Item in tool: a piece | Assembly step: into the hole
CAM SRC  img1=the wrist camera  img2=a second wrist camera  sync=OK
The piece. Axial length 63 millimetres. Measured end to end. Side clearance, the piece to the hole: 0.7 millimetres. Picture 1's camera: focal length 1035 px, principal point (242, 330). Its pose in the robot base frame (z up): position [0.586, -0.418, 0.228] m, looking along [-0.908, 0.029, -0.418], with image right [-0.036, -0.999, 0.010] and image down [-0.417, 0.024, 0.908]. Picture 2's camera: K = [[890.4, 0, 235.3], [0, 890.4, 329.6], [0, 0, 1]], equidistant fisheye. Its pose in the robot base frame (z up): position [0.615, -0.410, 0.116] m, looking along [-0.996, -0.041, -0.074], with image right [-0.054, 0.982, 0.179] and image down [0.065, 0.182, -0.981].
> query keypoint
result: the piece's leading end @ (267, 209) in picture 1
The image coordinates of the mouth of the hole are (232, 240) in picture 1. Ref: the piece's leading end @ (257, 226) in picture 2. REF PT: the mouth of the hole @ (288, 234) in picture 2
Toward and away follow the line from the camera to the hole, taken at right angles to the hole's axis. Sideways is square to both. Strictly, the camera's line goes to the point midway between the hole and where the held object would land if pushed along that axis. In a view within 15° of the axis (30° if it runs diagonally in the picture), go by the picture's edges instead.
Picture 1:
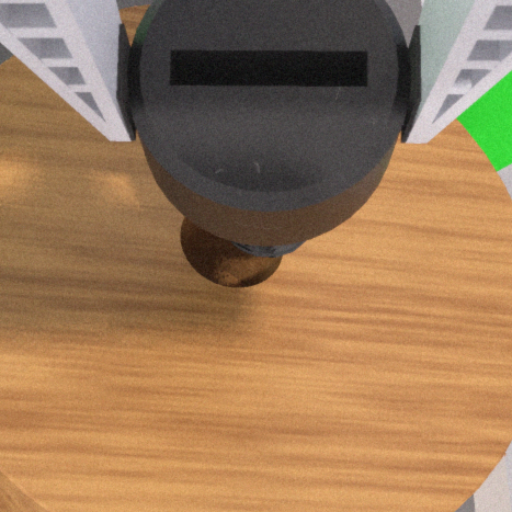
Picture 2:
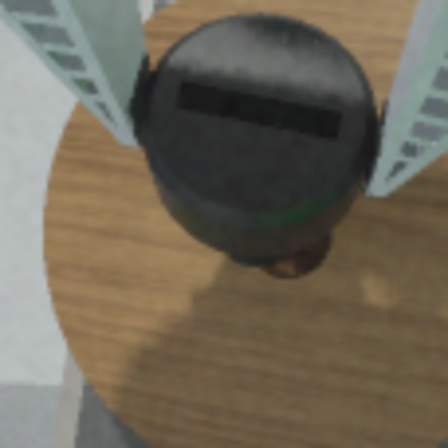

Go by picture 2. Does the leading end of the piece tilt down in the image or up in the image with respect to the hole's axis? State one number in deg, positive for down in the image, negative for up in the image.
16
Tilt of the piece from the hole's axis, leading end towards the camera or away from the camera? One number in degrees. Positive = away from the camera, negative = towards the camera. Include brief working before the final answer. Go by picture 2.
Leading end at (257, 226)
50 mm back along its center line: (257, 140)
If it were straight, that would be at (175, 199)
The difference has a component of 52.9 px towards the camera
At about 5.51 px/mm, that's 52.9 / 5.51 = 9.6 mm
Its back end leans asin(9.6 / 50) = 11° that way, so its leading end points away from the camera
Answer: 11
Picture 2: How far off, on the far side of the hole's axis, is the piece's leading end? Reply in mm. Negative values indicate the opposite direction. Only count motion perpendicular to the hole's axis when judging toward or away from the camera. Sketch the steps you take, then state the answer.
Picture 2: leading end at (257, 226), hole at (288, 234)
Picture 1: leading end at (267, 209), hole at (232, 240)
Let g be the gap along the axis, d the offset away from picture 2's camera, and s the offset downward in picture 2
s ≈ 0.7 mm
In picture 2 it looks 7.1 mm out along the axis: 0.26 g + 0.97 d - 0.01 s = 7.1
In picture 1 it looks 8.1 mm out along the axis: 0.53 g + 0.17 d + 0.83 s = 8.1
Solving: g = 13.0 mm, d = 3.9 mm
Answer: 3.9
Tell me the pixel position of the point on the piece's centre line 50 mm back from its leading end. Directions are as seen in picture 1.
(268, 106)
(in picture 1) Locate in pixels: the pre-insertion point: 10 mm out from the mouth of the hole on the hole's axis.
(243, 215)
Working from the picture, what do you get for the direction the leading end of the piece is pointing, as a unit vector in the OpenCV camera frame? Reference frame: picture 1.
[0.02, 0.18, 0.98]
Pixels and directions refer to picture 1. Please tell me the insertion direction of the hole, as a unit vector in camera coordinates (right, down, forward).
[-0.22, 0.41, 0.89]
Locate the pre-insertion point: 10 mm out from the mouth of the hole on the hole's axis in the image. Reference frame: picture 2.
(277, 230)
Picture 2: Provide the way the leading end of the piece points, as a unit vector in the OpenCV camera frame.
[0.02, 0.18, 0.98]
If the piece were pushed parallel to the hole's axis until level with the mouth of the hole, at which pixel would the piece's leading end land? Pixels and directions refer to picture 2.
(272, 231)
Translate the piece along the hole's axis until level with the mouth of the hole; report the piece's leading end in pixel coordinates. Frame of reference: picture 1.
(251, 242)
